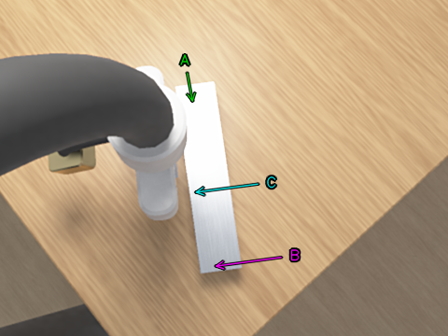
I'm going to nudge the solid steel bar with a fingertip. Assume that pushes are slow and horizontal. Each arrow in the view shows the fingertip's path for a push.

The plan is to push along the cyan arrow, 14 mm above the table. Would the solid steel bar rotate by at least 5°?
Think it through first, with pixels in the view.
The push goes from [258, 184] to [196, 192].
In the view, it goes mostly left.
The center of mass is at [207, 175].
The push's line passes below the center of mass.
Pushing left, below the center of mass, turns it clockwise.
Answer: Yes
